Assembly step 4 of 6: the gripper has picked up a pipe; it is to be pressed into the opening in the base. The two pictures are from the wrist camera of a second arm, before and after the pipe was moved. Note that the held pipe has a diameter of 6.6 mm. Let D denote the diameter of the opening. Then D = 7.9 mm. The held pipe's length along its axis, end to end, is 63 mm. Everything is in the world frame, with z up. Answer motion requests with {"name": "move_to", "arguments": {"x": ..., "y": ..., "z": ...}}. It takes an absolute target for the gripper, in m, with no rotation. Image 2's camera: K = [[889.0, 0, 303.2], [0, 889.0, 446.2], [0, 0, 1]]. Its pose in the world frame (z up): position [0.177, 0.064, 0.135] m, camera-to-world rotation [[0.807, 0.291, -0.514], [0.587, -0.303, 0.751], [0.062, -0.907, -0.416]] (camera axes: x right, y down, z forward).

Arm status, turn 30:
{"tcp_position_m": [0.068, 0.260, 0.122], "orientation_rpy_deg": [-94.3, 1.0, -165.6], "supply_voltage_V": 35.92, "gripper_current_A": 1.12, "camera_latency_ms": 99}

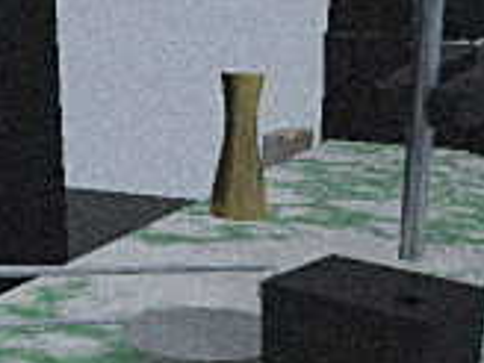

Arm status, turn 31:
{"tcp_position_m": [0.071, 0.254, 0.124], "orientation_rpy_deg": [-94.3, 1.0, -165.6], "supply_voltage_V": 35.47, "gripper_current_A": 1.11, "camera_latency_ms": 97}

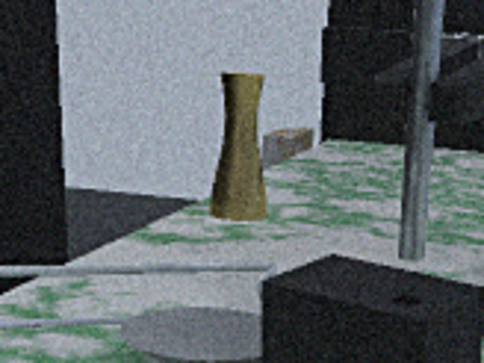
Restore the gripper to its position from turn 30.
{"name": "move_to", "arguments": {"x": 0.068, "y": 0.260, "z": 0.122}}
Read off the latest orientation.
[-94.3, 1.0, -165.6]
